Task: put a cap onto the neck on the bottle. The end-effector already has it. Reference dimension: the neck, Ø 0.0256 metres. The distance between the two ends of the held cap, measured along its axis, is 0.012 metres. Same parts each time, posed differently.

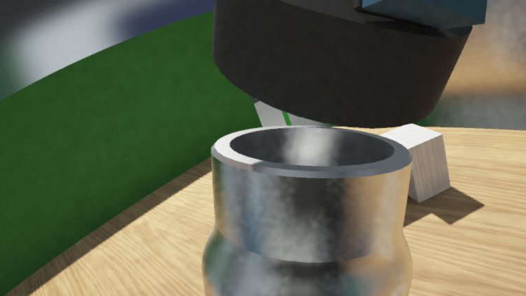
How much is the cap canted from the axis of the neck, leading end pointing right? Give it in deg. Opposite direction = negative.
-10

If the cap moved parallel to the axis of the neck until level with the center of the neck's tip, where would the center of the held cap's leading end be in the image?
(325, 134)

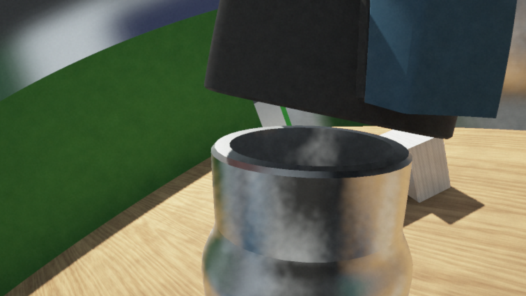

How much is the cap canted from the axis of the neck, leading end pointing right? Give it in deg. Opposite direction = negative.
-9

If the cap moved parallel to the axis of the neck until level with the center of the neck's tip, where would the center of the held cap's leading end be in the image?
(327, 141)

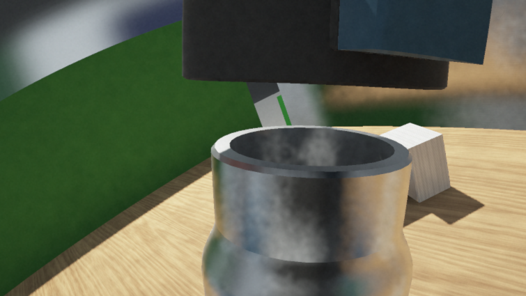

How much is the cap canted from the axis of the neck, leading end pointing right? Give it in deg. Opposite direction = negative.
0

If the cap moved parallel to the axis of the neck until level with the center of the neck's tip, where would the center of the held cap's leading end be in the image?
(312, 142)

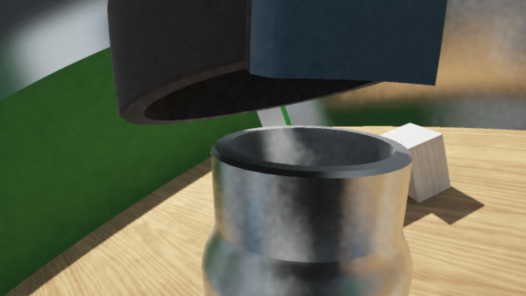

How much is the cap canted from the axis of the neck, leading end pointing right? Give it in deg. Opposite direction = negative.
12

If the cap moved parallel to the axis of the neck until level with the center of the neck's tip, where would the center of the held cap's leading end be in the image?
(269, 153)

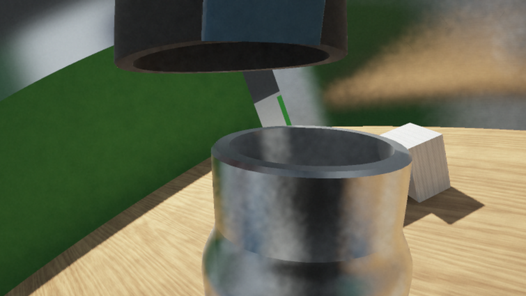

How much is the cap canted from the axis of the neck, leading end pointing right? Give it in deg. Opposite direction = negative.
2

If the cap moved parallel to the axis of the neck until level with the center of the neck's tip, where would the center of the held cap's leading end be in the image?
(231, 133)

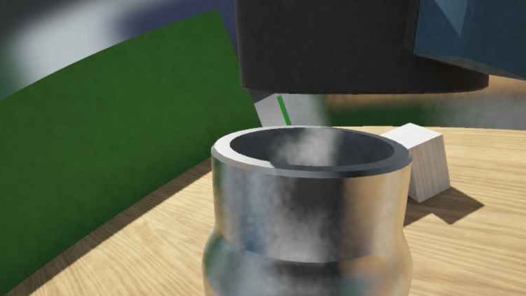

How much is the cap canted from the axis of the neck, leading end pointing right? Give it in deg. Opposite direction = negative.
5

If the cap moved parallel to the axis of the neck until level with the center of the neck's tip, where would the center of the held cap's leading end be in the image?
(360, 140)

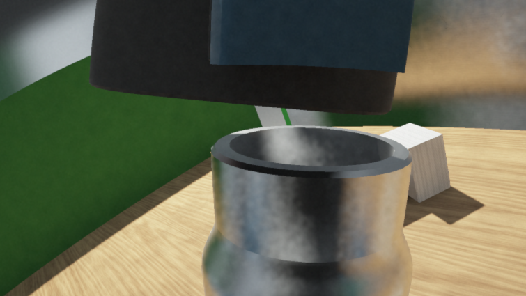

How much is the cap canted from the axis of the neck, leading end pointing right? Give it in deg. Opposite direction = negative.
-6

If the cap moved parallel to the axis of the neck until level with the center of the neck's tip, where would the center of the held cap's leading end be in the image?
(241, 153)

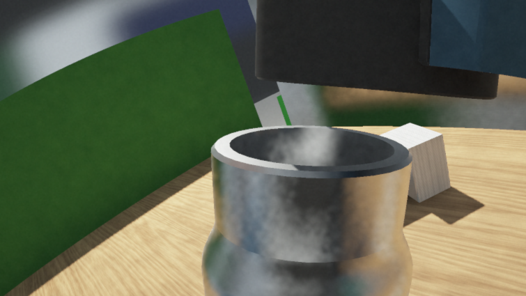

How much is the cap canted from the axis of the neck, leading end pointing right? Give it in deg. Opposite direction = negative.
0

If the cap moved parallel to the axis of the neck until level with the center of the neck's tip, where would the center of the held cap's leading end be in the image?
(371, 140)
